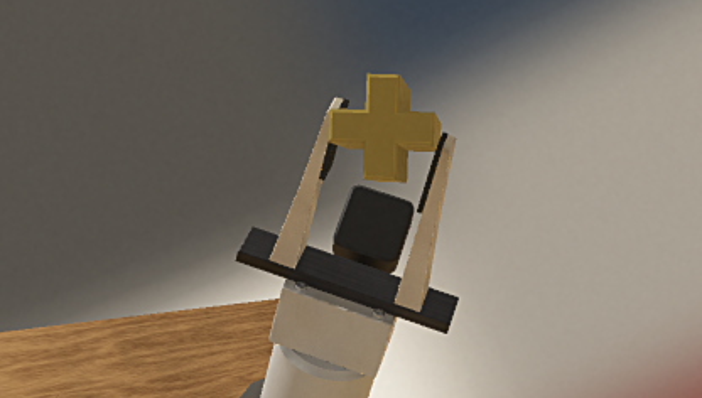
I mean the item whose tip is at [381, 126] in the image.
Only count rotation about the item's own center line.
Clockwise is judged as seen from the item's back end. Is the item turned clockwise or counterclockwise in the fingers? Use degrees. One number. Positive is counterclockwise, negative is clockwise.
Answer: -16
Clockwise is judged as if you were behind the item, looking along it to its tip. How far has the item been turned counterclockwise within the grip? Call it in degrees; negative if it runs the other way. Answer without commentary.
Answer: -16
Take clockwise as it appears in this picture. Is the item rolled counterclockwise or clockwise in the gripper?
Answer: counterclockwise
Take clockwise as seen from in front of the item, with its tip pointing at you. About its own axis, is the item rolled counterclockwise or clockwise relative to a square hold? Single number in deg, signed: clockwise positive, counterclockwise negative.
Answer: -16
